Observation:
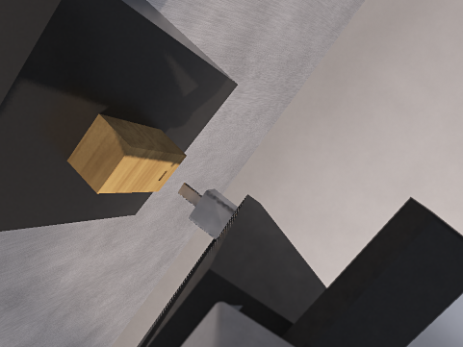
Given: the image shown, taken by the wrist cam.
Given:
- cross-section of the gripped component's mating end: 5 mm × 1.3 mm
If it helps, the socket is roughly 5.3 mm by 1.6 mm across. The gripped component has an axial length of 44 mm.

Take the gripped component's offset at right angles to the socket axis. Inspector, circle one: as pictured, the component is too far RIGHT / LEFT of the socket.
Right

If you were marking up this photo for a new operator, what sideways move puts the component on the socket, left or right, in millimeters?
Left, 1.8 mm

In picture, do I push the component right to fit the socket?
No

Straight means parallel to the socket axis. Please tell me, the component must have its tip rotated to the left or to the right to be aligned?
To the right.

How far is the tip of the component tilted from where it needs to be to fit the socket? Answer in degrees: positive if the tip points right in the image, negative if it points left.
-7°

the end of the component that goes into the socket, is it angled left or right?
left

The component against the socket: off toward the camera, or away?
toward the camera
